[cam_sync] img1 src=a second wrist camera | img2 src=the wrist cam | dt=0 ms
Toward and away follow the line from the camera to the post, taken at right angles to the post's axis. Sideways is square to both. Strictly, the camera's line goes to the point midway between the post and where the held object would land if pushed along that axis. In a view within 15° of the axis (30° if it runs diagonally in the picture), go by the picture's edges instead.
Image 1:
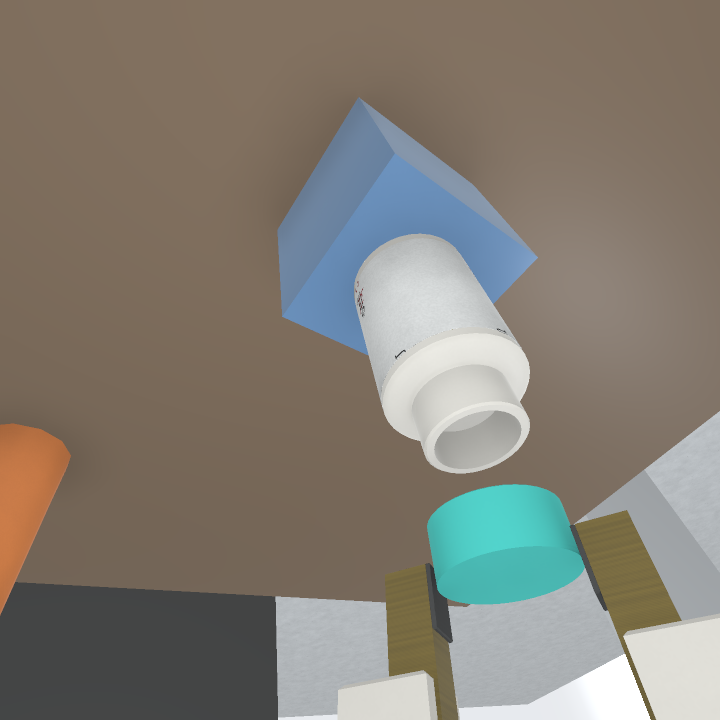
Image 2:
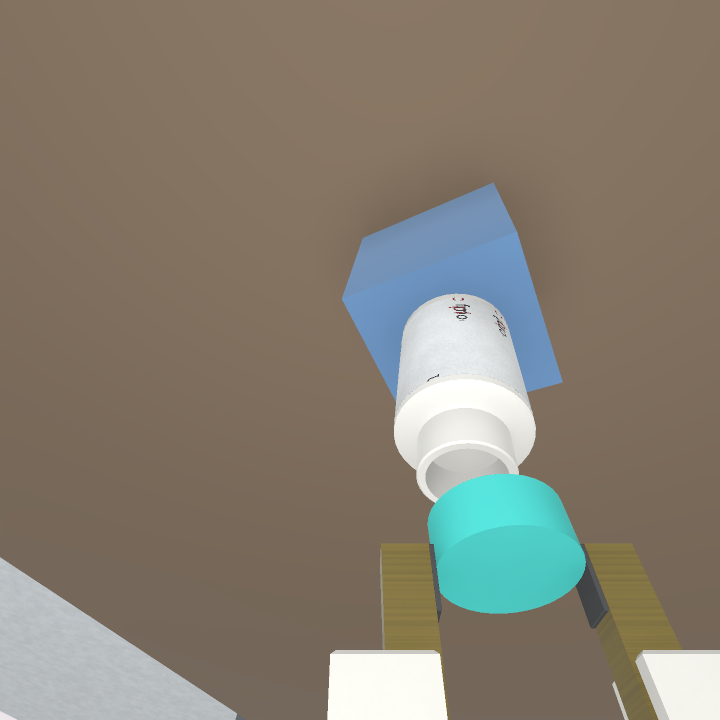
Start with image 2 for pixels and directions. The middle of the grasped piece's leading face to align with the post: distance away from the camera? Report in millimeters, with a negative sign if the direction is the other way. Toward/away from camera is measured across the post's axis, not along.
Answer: 5
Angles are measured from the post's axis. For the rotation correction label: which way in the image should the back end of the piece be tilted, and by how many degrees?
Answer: Left, 6°
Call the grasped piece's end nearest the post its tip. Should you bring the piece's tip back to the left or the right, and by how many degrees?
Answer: The right, 6°
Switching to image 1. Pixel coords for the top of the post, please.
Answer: x=477, y=441
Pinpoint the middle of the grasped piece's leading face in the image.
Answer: x=493, y=519
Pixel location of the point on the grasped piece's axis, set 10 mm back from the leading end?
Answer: x=503, y=556
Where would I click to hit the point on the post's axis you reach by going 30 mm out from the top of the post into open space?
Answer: x=520, y=538
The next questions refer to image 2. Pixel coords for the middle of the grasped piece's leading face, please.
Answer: x=494, y=520
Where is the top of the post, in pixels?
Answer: x=467, y=479
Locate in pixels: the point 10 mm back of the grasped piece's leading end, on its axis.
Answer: x=503, y=553
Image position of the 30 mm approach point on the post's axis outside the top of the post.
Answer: x=474, y=567
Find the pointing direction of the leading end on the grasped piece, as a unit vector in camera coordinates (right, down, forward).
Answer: [0.01, -0.54, 0.84]
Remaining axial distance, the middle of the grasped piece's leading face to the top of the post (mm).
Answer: 20 mm
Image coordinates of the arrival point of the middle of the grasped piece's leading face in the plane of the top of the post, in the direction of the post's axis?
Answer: x=486, y=465
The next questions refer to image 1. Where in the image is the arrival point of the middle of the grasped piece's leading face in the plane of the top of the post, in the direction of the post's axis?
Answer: x=469, y=459
